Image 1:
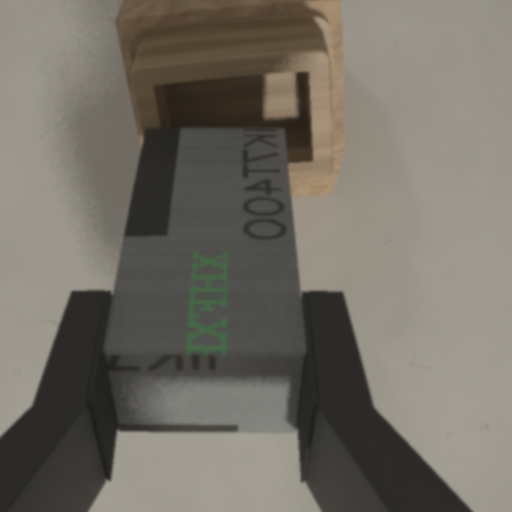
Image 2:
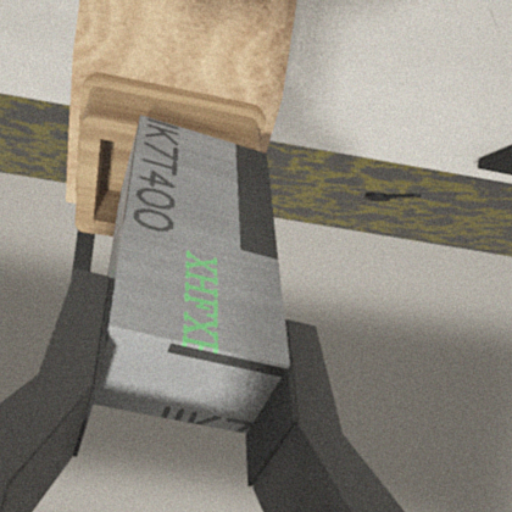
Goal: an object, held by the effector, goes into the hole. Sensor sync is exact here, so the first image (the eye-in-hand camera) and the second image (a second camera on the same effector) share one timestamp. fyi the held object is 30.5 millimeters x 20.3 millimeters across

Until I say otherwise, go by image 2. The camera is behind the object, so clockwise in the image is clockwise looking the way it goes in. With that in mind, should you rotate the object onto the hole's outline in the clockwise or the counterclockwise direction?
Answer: Rotate it in the counterclockwise direction.
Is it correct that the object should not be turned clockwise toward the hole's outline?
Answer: Yes
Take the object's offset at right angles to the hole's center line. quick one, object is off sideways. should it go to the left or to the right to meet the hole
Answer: to the left
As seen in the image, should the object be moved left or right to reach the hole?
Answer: Left
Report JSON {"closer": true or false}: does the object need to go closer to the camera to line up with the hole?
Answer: {"closer": false}
